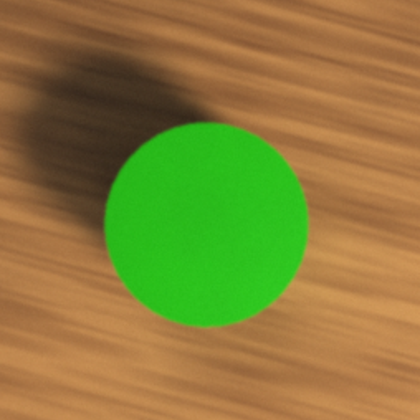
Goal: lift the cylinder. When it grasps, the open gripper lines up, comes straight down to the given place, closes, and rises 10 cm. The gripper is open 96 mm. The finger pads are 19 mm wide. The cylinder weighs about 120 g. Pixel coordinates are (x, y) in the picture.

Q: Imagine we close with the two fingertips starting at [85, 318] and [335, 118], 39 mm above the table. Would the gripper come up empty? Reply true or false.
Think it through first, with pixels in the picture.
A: Way in: clear.
The fingers overlap it by 9 mm from their tips.
Width at the pads: 58 mm
Once gripped, the pads press on it head-on.
Weight: about 120 g
Center of mass: [208, 223], 1 mm horizontally from the middle of where it's gripped
The pads can hold that.
Answer: false
